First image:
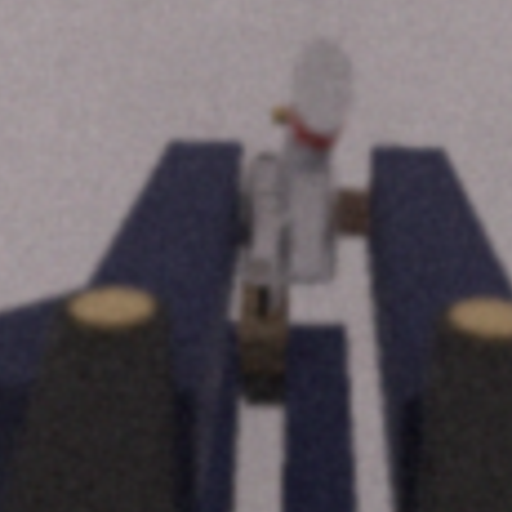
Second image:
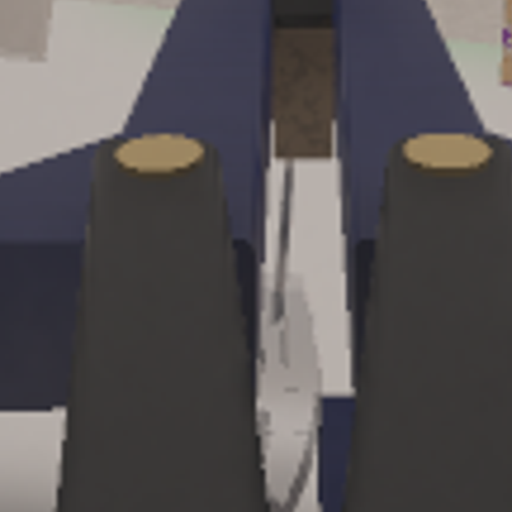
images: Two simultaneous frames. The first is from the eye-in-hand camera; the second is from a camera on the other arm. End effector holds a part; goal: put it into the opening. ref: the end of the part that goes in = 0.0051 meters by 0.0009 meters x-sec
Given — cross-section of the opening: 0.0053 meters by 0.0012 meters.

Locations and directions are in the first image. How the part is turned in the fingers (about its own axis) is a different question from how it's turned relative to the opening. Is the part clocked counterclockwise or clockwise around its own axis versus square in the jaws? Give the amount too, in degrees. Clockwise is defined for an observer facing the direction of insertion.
0°
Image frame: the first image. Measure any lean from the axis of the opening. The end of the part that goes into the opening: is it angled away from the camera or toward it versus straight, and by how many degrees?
Away from the camera, 8°
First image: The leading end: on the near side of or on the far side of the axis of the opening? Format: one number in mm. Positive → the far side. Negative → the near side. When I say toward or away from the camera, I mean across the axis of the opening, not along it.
-0.2
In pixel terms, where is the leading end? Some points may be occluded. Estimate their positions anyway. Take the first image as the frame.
[274, 289]
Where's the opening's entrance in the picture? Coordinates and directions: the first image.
[263, 295]
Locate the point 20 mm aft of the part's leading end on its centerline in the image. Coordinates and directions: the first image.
[289, 226]
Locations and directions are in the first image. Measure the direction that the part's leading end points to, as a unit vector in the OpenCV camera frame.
[-0.09, 0.36, 0.93]
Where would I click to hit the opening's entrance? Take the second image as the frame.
[303, 144]
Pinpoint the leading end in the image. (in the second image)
[289, 164]
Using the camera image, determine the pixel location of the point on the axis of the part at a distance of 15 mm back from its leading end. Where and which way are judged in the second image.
[276, 332]
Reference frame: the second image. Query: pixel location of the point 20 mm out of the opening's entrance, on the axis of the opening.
[304, 357]
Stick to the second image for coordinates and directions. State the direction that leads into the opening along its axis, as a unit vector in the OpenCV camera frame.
[0.00, -0.97, -0.23]
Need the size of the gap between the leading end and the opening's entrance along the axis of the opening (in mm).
1.7 mm
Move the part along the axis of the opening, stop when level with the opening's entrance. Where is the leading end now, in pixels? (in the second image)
[289, 144]
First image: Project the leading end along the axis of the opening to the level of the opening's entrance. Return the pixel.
[274, 296]
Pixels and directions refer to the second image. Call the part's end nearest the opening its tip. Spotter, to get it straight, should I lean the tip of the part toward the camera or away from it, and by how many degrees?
Toward the camera, 7°
